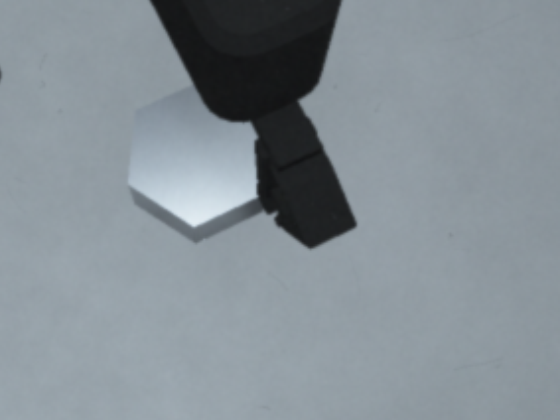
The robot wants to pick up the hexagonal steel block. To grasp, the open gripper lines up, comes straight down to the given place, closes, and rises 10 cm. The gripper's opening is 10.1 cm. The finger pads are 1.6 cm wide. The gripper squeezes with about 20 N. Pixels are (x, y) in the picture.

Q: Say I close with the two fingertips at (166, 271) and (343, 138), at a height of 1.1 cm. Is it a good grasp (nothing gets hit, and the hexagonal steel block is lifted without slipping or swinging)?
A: No
